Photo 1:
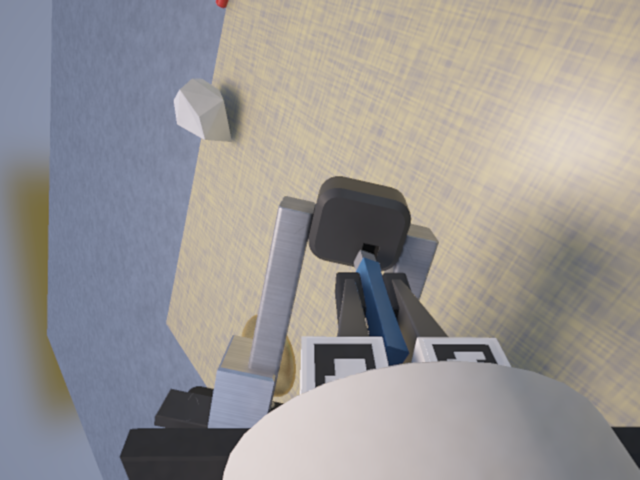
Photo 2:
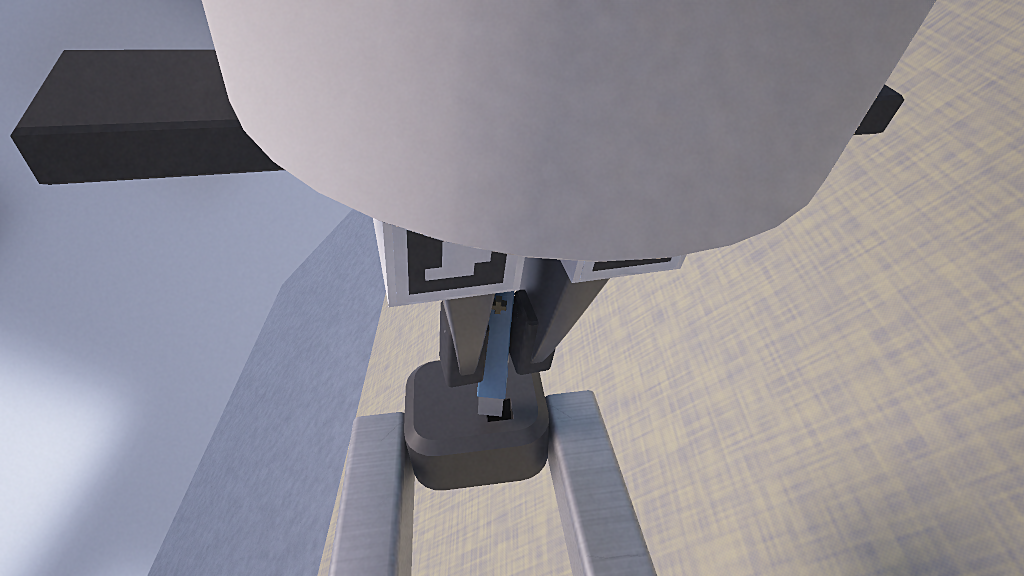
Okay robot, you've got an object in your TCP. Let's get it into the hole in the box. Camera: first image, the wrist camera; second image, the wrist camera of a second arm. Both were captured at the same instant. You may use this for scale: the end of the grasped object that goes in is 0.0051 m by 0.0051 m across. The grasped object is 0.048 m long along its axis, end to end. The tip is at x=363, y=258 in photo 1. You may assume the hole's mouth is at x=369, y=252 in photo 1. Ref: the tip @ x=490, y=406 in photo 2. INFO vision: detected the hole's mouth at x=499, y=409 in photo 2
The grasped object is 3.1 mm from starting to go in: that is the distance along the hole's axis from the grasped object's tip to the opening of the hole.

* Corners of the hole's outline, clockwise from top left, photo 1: x=363, y=243, x=379, y=246, x=375, y=260, x=359, y=257
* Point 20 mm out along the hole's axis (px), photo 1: x=372, y=282
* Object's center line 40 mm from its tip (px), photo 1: x=385, y=336
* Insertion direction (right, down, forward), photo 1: [0.07, -0.42, 0.90]
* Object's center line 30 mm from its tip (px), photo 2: x=499, y=300
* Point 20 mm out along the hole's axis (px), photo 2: x=494, y=346
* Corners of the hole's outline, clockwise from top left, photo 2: x=485, y=401, x=510, y=398, x=513, y=418, x=487, y=421
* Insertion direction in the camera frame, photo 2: [0.03, 0.77, 0.64]
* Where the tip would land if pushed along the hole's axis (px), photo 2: x=491, y=415
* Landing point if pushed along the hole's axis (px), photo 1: x=363, y=254

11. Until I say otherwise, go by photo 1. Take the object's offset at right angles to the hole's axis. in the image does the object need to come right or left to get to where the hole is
right

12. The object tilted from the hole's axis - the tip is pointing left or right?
Left

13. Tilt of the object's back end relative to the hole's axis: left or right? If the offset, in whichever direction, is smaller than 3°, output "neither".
Right

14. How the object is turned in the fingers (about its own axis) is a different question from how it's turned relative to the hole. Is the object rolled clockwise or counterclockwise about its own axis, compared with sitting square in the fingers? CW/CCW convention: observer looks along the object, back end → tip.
Clockwise

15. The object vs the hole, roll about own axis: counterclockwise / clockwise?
Clockwise

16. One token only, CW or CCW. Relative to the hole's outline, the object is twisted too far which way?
CW

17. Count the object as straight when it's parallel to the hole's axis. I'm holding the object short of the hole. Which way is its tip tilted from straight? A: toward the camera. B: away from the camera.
A

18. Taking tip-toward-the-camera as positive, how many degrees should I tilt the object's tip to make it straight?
-2 degrees

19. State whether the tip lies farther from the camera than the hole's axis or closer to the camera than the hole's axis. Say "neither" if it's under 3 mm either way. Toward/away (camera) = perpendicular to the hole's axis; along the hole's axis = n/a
neither

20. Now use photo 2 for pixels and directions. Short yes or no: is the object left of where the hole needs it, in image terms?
Yes

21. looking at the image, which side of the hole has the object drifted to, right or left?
left
